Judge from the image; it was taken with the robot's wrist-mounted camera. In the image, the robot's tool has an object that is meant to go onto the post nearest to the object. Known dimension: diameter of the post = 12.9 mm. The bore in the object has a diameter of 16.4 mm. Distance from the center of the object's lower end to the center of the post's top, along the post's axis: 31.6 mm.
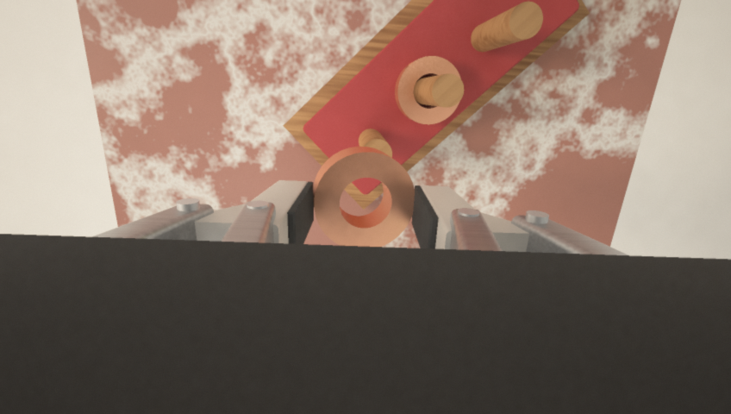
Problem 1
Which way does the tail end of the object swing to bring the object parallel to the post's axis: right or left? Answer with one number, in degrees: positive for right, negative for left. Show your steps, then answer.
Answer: Leading end at (359, 193)
10 mm back along its center line: (365, 201)
If it were straight, that would be at (360, 201)
The difference has a component of 4.1 px right
At about 3.2 px/mm, that's 4.1 / 3.2 = 1.3 mm
Its tail end leans asin(1.3 / 10) = 7° that way, so its leading end points left
Answer: -7

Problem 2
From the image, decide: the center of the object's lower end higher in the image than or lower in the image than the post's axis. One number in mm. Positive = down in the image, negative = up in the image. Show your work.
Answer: Leading end at (359, 193), post at (376, 154)
Gap along the axis ≈ 31.6 mm
Pushed straight on, it lands at (357, 172)
Its miss has a component of 18.1 px down in the image
Scale that way ≈ 2.34 px/mm
Offset = 18.1 / 2.34 = 7.7 mm
Answer: 7.7
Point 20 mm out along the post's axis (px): (381, 163)
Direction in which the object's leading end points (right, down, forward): [-0.18, -0.31, 0.93]
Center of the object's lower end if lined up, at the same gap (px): (384, 170)
